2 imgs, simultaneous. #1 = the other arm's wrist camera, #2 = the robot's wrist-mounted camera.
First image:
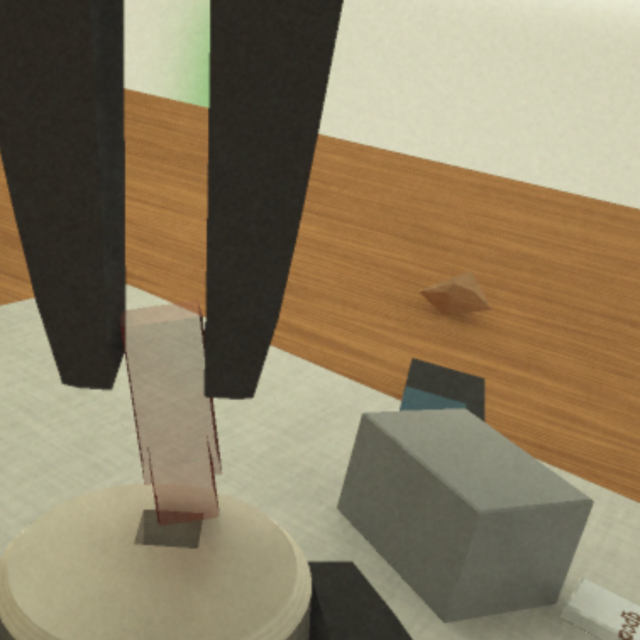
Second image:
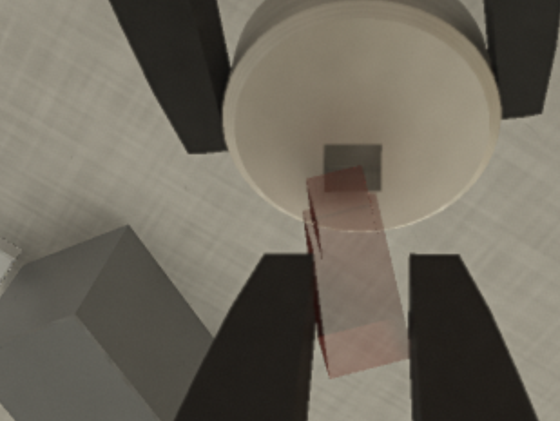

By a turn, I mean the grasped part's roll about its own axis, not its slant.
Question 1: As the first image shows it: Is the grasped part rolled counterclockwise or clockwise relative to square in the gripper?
Counterclockwise

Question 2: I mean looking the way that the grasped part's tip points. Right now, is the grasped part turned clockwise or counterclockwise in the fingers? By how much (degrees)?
11 degrees counterclockwise

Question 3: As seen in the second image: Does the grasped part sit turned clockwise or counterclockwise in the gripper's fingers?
Counterclockwise

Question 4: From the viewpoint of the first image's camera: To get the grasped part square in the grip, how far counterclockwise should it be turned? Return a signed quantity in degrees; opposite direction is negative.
-11

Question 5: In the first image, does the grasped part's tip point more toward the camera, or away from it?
Away
